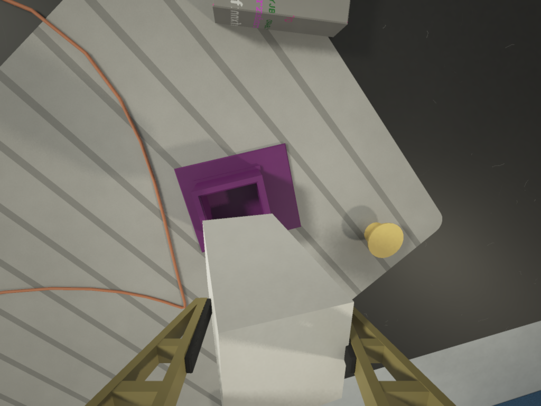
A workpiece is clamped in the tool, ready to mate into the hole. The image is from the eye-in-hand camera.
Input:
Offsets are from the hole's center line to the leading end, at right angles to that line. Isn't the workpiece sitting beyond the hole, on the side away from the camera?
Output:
Yes
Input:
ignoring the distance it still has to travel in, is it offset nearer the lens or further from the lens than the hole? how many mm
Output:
further from the lens, 4.5 mm
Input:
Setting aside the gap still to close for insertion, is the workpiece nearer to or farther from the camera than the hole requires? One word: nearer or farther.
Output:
farther
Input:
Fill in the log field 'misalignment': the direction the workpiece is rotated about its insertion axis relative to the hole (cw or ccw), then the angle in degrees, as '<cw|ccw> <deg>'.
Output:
cw 12
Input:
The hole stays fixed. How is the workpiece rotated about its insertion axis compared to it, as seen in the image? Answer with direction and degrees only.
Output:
clockwise 12 degrees
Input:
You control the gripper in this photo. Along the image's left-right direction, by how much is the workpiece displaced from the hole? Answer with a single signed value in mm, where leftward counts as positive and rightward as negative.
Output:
-1.1 mm
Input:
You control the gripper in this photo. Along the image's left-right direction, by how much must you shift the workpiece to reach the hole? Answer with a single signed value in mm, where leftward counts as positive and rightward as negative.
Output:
+1.1 mm
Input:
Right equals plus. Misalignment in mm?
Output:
1.1 mm
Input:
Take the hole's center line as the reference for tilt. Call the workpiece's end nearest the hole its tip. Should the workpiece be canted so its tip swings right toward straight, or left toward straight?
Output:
Right
